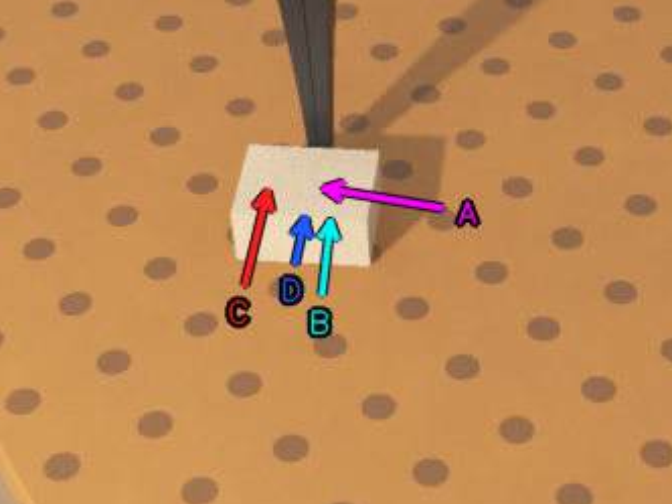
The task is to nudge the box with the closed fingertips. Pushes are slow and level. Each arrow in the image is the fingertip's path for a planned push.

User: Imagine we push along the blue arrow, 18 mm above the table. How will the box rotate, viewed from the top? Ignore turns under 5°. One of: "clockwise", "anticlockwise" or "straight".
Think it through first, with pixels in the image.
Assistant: The push goes from (295, 263) to (304, 218).
In the image, it goes mostly up.
The center of mass is at (308, 204). Projected to the push's height, it's at (307, 199).
The push's line passes through the center of mass.
Pushing up, through the center of mass, slides it with almost no turn.
Answer: straight
